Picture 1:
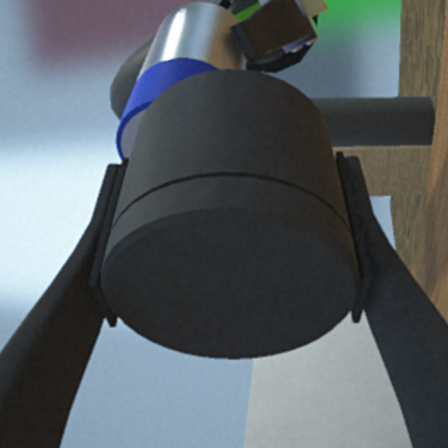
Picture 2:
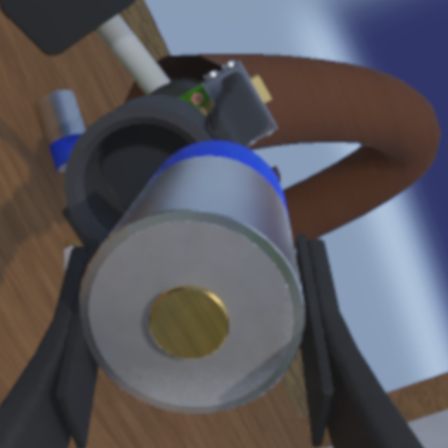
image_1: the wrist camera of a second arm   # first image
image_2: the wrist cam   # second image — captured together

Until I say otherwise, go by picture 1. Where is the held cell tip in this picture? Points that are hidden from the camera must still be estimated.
[175, 150]
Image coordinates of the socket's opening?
[233, 155]
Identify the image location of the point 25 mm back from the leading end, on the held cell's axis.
[188, 97]
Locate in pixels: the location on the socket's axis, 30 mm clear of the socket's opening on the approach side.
[234, 85]
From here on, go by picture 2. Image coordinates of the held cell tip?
[215, 208]
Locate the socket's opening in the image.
[143, 186]
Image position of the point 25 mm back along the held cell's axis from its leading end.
[208, 241]
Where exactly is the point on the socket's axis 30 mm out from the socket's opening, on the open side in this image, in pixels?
[126, 218]
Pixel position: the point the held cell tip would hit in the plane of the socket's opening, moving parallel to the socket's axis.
[216, 192]
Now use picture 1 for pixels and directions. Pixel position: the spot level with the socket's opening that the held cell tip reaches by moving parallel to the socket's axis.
[168, 193]
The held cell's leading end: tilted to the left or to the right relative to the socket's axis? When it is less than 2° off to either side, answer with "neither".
left
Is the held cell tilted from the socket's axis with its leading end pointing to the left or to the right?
left
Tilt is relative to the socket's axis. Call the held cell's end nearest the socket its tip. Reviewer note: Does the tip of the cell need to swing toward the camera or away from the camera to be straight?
The tip needs to swing 2° toward the camera.
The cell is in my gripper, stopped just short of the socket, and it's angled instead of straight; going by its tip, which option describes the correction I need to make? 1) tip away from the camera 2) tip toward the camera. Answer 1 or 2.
2
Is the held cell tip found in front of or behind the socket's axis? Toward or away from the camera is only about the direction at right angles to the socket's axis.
behind
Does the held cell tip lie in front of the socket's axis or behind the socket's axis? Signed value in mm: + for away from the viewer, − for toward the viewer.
13.6
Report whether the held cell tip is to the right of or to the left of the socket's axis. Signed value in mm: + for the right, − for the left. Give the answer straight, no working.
-13.8
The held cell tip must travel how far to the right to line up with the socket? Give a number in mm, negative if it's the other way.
13.8
